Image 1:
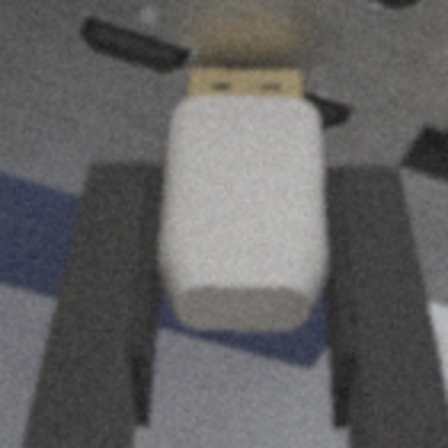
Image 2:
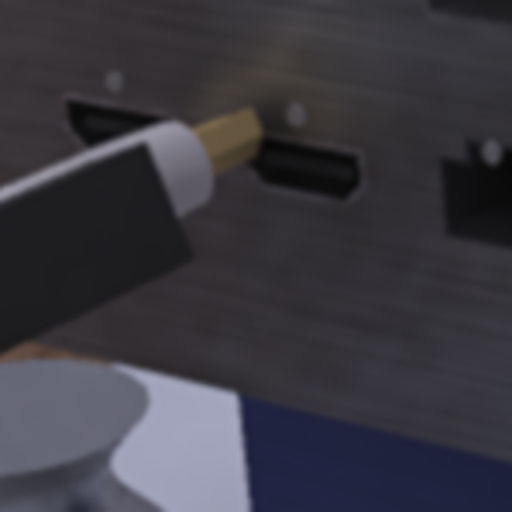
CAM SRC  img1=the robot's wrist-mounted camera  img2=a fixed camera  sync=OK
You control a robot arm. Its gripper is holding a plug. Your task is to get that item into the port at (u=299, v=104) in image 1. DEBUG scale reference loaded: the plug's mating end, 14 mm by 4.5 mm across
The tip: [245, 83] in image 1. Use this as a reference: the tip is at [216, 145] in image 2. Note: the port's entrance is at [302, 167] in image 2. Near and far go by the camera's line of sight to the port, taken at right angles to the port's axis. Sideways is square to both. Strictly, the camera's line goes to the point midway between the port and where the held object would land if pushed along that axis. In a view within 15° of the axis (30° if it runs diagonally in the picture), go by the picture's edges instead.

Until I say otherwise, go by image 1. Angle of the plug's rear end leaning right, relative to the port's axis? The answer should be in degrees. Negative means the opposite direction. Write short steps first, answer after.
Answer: Tip at [245, 83]
30 mm back along its center line: [243, 234]
If it were straight, that would be at [254, 237]
The difference has a component of 10.2 px left
At about 9.19 px/mm, that's 10.2 / 9.19 = 1.1 mm
Its rear end leans asin(1.1 / 30) = 2° that way, so its tip points right
Final answer: -2

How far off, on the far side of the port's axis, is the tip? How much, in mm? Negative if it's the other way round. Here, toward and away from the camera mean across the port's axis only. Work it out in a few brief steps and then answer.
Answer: Image 1: tip at [245, 83], port at [299, 104]
Image 2: tip at [216, 145], port at [302, 167]
Let g be the gap along the axis, d the offset away from image 1's camera, and s the offset to the right in image 1
s ≈ -6.8 mm
In image 1 it looks -3.5 mm out along the axis: 0.58 g + 0.82 d + 0.03 s = -3.5
In image 2 it looks 6.4 mm out along the axis: 0.72 g - 0.7 s = 6.4
Solving: g = 2.3 mm, d = -5.6 mm
Final answer: -5.6

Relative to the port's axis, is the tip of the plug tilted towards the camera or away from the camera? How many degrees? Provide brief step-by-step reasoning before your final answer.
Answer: Tip at [245, 83]
30 mm back along its center line: [243, 234]
If it were straight, that would be at [254, 237]
The difference has a component of 3.8 px towards the camera
At about 6.89 px/mm, that's 3.8 / 6.89 = 0.6 mm
Its rear end leans asin(0.6 / 30) = 1° that way, so its tip points away from the camera
Final answer: Away, 1°

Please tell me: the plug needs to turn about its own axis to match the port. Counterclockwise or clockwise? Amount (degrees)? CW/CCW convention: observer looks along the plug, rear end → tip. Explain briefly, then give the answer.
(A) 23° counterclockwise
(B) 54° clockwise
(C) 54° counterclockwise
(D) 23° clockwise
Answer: Across its tip, its midline runs from [191, 82] to [299, 84]
Matched to the port, that would run from [195, 65] to [294, 101]
So it's rolled about 23° counterclockwise
Final answer: D

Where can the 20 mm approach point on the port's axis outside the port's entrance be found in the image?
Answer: [310, 199]

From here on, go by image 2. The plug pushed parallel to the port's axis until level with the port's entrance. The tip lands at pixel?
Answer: [232, 137]

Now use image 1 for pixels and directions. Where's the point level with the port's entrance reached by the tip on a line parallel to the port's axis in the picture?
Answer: [245, 73]
